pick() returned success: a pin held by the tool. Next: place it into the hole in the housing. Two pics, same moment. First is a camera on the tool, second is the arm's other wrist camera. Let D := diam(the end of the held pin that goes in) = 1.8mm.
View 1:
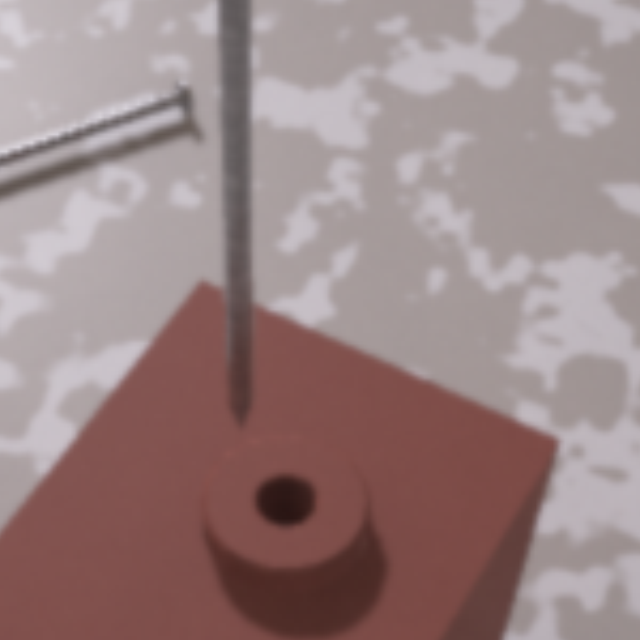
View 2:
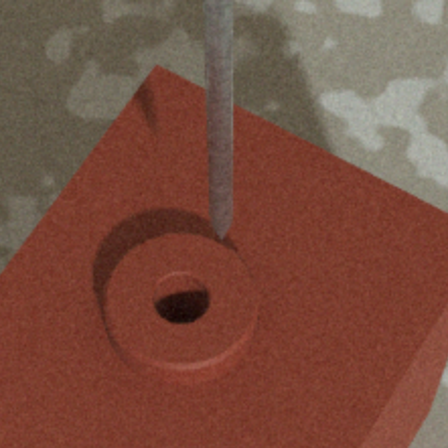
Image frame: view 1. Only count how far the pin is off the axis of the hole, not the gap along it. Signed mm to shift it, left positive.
-3.4 mm

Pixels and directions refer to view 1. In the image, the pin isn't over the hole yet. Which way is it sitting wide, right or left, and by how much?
Left, 3.4 mm

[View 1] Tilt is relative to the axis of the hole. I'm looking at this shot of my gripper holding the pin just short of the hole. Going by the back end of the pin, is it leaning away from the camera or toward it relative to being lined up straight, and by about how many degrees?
Away from the camera, 2°

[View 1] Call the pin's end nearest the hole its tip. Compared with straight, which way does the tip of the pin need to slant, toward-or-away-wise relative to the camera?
Away from the camera
